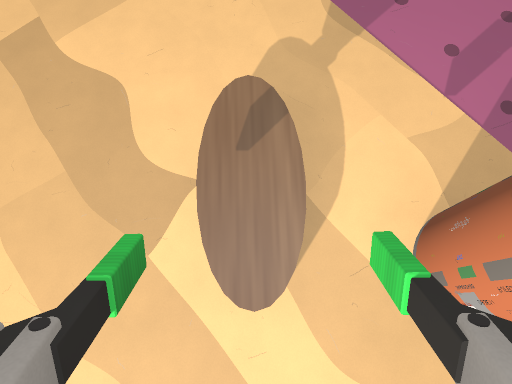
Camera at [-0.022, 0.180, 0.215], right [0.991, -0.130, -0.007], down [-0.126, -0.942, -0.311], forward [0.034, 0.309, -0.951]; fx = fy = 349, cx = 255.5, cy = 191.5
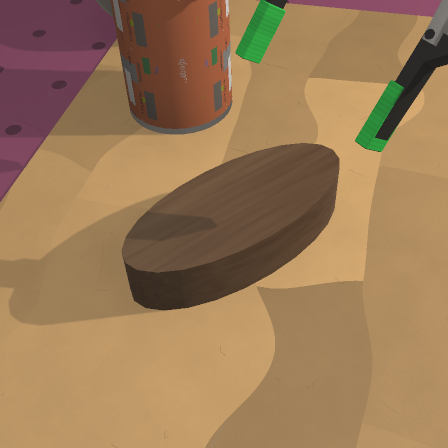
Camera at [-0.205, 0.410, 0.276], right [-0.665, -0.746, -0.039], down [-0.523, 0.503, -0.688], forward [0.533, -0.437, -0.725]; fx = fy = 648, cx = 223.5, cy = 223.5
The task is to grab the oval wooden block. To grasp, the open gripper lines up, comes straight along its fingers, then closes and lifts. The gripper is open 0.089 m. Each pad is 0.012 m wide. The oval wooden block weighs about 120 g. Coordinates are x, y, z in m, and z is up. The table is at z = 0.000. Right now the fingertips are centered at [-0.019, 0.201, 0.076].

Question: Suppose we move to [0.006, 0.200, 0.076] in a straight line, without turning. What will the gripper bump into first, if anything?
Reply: Nothing
